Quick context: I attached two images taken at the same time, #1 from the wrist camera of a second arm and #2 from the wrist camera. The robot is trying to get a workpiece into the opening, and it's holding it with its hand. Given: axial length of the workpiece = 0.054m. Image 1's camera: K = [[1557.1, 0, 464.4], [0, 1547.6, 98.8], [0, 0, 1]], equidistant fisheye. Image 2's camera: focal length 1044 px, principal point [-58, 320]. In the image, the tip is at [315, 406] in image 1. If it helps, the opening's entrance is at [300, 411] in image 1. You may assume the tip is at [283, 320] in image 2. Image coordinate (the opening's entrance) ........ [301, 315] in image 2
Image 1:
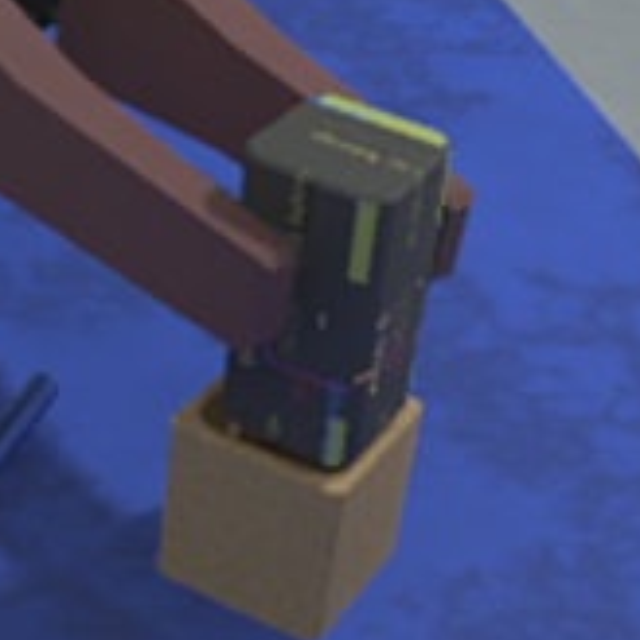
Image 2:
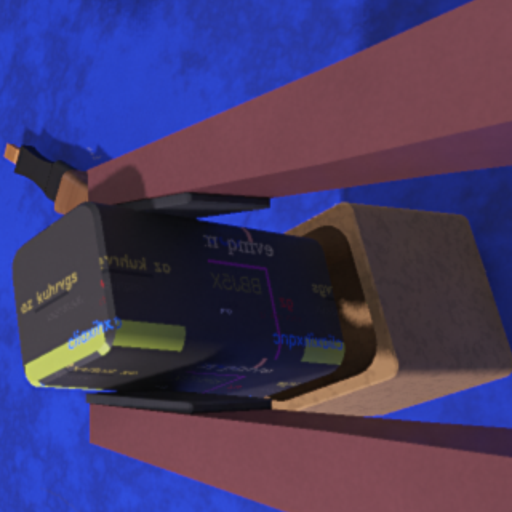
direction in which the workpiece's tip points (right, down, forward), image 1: [-0.15, 0.88, 0.45]

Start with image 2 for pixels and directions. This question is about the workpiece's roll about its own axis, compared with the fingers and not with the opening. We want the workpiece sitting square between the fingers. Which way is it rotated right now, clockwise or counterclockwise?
Right now it's rotated counterclockwise, by 18°.

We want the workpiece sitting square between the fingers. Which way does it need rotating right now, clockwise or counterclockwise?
It needs rotating clockwise, by 18°.

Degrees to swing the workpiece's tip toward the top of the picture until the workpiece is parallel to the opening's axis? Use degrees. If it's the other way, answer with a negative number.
4

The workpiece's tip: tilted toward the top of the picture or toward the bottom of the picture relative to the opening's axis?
down
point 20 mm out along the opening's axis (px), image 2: [226, 313]

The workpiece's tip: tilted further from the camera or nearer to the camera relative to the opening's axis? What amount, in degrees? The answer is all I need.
nearer, 1 deg

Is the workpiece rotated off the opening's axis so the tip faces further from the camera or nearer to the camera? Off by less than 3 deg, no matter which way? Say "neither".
neither
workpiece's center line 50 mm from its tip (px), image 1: [347, 164]

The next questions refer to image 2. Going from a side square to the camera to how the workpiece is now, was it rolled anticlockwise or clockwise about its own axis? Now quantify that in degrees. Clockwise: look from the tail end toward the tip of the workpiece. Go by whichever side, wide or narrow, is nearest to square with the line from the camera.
anticlockwise, 24 deg
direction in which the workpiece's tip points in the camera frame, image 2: [0.87, 0.08, 0.48]
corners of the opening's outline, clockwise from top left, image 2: [230, 272], [341, 215], [384, 365], [264, 408]
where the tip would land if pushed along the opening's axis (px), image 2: [290, 320]
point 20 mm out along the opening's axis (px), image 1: [314, 317]
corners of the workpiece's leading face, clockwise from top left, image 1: [217, 415], [289, 346], [410, 397], [344, 472]
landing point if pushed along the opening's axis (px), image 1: [314, 416]

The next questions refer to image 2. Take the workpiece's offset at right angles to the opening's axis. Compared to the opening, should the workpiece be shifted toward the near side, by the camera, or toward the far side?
Toward the near side, 2.6 mm.

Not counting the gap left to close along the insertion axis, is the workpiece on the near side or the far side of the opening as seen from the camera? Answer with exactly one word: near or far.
far
